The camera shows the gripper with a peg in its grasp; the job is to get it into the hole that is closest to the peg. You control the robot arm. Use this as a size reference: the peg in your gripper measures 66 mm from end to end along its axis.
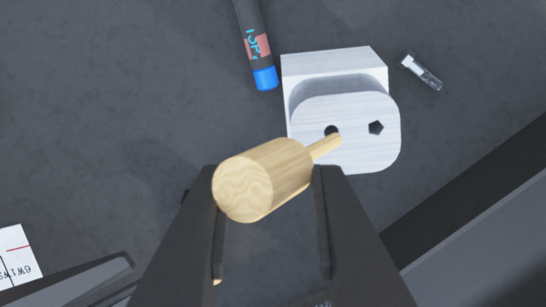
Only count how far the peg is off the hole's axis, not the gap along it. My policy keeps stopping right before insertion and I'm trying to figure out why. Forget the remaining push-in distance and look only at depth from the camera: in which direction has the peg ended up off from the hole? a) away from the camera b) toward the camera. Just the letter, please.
b
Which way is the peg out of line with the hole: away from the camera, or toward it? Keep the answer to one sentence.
It is out of line toward the camera.
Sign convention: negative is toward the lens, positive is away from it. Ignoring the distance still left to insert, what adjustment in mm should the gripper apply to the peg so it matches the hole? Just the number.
2
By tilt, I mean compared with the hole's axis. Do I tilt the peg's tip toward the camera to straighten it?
Yes.
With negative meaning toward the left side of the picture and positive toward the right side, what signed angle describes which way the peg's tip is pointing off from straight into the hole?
+21°
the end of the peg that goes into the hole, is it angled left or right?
right
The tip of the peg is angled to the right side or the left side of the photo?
It is angled to the right side.
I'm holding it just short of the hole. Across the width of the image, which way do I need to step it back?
To the left.
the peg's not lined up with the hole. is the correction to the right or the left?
to the left
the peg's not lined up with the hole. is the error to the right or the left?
to the right
